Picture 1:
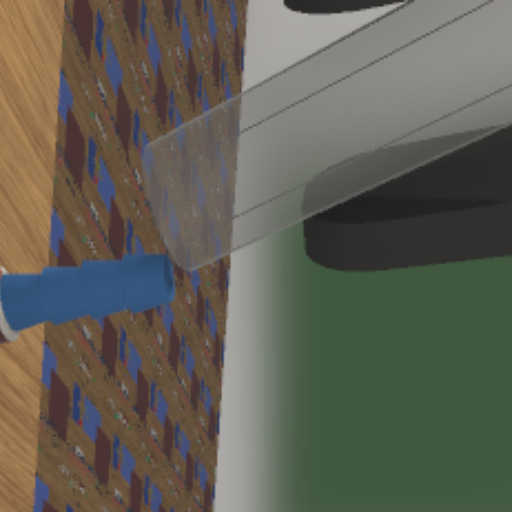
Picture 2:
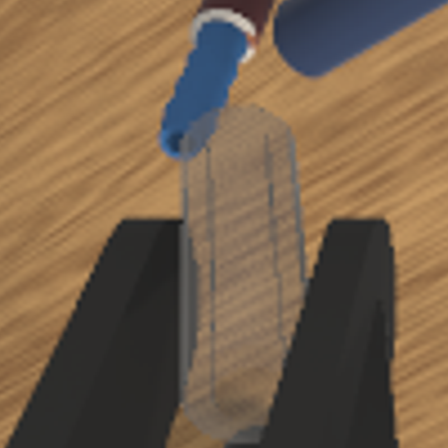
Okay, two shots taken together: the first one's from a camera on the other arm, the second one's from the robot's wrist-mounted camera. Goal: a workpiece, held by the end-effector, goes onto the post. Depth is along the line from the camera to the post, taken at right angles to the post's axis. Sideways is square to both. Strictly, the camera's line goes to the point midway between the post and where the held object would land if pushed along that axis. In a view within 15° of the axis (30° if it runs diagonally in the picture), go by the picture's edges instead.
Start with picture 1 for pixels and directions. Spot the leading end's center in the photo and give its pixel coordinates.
[168, 210]

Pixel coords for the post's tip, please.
[169, 278]

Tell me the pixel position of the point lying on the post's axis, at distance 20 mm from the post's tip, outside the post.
[380, 244]

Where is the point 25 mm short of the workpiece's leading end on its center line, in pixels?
[450, 69]

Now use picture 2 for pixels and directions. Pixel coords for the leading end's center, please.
[238, 148]

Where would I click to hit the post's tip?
[180, 143]

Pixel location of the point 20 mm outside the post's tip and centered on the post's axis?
[119, 290]

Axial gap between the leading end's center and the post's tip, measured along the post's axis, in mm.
1.3 mm

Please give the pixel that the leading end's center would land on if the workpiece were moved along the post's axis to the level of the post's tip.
[241, 139]

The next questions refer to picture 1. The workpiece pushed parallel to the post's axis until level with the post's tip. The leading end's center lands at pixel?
[154, 213]

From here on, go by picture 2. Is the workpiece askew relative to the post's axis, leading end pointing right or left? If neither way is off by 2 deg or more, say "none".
left

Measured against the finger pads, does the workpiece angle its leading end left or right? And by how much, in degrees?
left, 14 deg

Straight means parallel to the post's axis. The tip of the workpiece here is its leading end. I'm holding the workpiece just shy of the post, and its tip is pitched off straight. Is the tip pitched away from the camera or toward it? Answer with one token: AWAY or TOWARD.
AWAY

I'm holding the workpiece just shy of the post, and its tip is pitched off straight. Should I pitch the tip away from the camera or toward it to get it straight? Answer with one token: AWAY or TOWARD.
TOWARD

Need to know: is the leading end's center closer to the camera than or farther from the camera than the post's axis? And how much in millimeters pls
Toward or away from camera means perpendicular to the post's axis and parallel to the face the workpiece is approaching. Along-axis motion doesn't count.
closer, 2.8 mm
